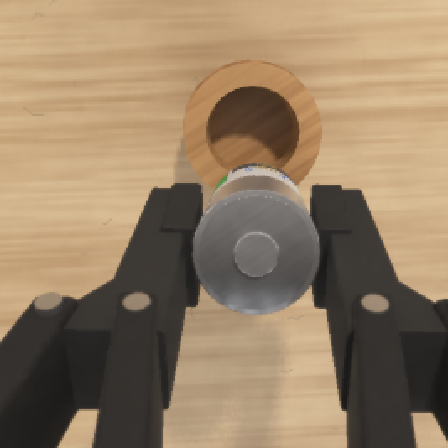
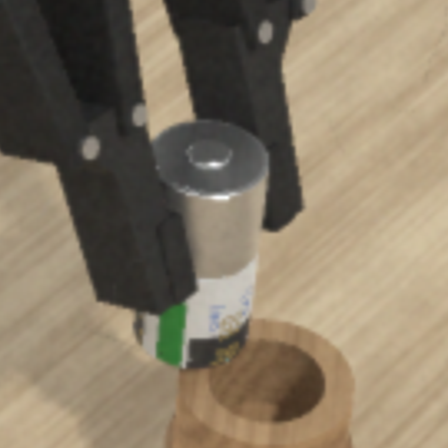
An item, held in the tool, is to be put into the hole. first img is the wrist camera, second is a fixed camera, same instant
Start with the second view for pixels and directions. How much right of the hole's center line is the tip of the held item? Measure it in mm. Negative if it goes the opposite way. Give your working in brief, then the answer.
Tip at (190, 330), hole at (266, 380)
Gap along the axis ≈ 2.2 mm
Pushed straight in, it lands at (190, 337)
Its miss has a component of 80.4 px left
Scale that way ≈ 4.46 px/mm
Offset = 80.4 / 4.46 = 18.0 mm
Answer: -18.0

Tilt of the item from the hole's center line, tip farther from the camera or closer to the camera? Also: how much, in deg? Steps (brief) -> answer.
If it were straight, the item would be seen about 46° from end-on
It's seen about 47° from end-on
Its back end leans 47 - 46 = 1° farther from the camera, so its tip points closer to the camera
Answer: closer, 1 deg

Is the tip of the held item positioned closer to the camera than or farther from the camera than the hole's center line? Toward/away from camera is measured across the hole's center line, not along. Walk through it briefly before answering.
Tip at (190, 330), hole at (266, 380)
Gap along the axis ≈ 2.2 mm
Pushed straight in, it lands at (190, 337)
Its miss has a component of 36.0 px farther from the camera
Scale that way ≈ 3.12 px/mm
Offset = 36.0 / 3.12 = 11.5 mm
Answer: farther
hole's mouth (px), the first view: (252, 132)
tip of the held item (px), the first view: (256, 208)
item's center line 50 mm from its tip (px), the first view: (256, 253)
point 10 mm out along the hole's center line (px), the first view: (253, 134)
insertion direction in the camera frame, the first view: [-0.03, -0.06, 1.00]
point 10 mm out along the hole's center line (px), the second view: (270, 348)
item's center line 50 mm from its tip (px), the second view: (208, 156)
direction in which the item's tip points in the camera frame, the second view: [-0.09, 0.71, 0.70]
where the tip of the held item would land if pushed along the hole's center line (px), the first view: (256, 207)
